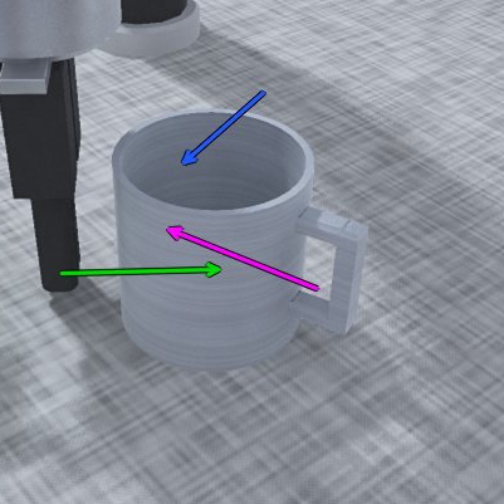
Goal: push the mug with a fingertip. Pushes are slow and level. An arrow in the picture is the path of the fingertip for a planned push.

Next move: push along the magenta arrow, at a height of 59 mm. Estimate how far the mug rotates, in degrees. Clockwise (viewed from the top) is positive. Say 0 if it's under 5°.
42
